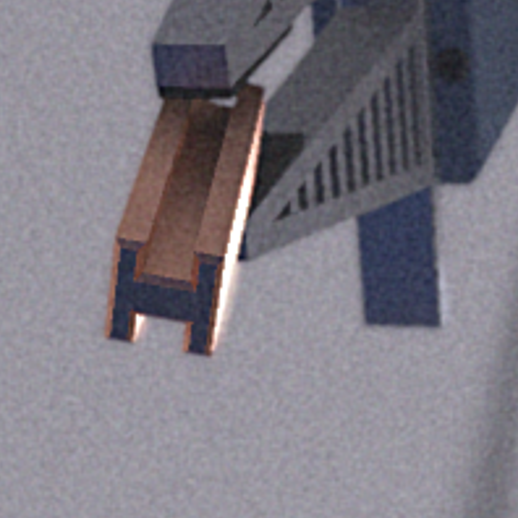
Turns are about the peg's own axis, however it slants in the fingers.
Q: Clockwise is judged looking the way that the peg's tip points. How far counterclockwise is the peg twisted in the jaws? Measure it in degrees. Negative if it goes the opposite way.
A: 13

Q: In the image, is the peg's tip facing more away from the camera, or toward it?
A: toward

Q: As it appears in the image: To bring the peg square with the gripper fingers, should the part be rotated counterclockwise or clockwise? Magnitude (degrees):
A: counterclockwise, 13°

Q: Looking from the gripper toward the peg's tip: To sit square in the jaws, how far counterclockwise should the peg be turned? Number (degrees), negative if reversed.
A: -13

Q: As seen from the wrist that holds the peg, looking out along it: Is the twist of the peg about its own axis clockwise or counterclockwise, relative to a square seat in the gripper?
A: counterclockwise
